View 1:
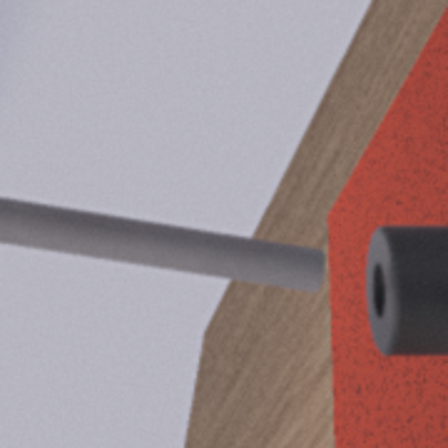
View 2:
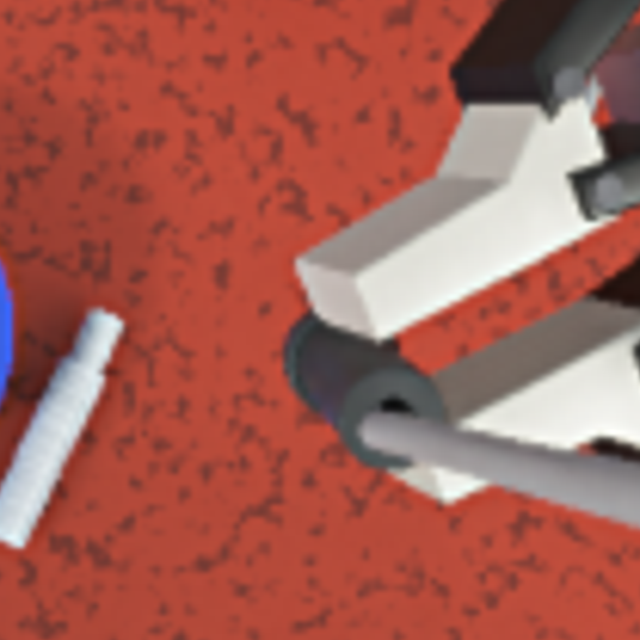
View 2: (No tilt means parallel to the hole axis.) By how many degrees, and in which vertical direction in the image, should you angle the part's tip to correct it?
11° up
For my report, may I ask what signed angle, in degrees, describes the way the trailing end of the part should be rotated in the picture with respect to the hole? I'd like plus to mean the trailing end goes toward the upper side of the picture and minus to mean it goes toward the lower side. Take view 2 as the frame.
-11°
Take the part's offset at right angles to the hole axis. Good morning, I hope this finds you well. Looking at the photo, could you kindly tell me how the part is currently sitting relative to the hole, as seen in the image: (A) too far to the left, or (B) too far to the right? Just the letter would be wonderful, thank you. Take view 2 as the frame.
A
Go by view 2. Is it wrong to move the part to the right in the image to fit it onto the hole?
No
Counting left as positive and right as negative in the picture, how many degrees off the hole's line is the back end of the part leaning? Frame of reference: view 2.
-2°
